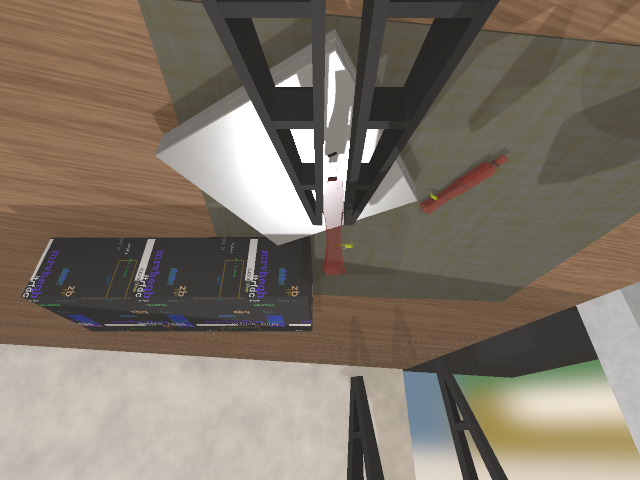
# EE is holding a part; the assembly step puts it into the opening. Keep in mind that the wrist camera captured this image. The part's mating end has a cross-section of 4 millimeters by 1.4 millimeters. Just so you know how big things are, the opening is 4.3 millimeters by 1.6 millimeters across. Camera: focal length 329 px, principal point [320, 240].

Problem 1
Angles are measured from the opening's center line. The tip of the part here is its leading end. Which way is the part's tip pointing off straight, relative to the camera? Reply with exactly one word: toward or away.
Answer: toward
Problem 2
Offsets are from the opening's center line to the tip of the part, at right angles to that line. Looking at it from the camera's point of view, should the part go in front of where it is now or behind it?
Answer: front
